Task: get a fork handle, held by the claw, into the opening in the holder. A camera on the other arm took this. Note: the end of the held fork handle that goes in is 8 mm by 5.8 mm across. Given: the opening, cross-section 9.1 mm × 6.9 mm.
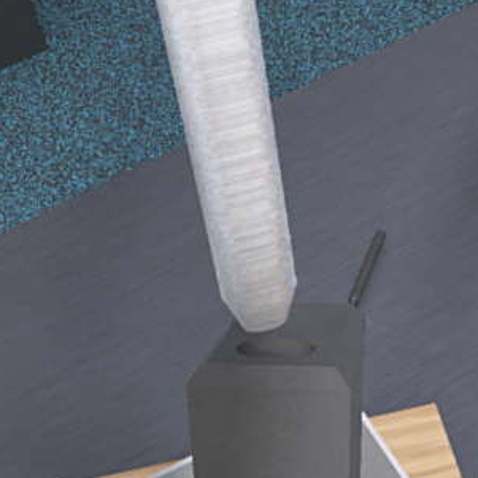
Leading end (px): (264, 321)
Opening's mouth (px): (275, 348)
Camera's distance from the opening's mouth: 9.0 cm
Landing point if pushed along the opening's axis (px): (265, 355)
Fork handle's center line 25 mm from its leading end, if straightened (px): (256, 58)
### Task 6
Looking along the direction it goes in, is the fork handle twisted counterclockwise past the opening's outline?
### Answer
Yes.
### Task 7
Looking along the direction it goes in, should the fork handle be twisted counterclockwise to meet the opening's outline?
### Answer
No.
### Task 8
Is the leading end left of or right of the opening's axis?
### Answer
Left
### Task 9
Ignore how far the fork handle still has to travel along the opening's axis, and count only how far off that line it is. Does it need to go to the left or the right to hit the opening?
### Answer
right
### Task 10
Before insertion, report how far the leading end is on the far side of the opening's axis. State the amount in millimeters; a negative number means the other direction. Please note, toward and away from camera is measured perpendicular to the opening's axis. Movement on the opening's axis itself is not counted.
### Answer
-2
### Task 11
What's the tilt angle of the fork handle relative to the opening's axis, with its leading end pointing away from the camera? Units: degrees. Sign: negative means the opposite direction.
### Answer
15.1
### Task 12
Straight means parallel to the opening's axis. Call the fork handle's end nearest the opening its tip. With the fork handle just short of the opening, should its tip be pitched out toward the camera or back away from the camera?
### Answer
Out toward the camera
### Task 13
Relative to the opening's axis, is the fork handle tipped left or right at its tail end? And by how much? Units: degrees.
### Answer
Left, 7.5 deg
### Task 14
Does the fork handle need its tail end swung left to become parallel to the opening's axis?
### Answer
No
